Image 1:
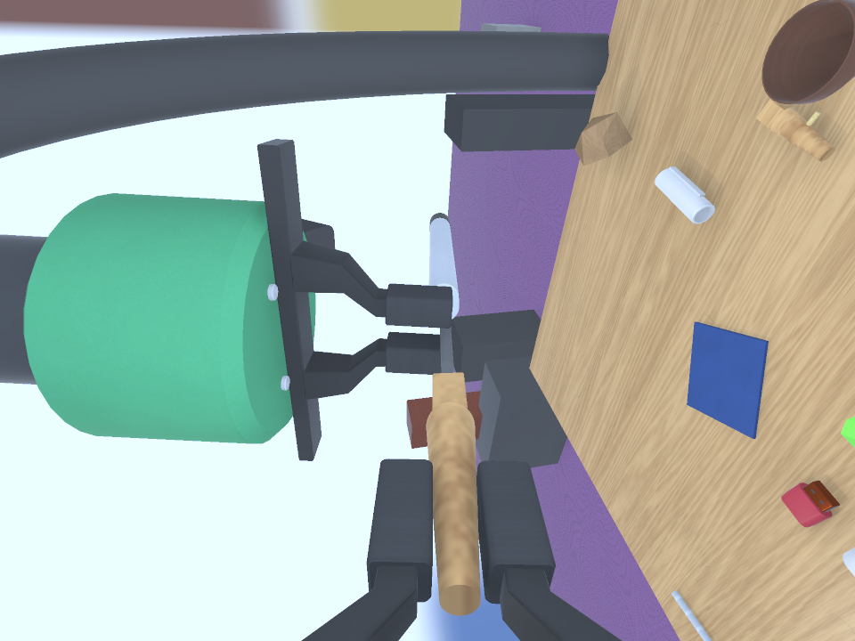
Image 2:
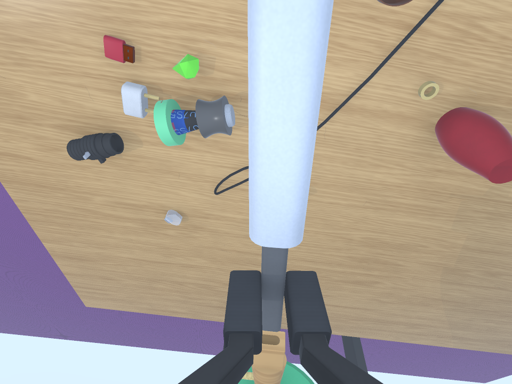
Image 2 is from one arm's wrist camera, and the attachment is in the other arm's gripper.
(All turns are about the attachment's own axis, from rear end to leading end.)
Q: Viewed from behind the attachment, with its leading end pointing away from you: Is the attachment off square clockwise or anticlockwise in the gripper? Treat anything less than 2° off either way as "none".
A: anticlockwise

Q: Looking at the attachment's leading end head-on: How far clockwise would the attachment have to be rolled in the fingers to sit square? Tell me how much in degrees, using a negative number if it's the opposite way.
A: -4
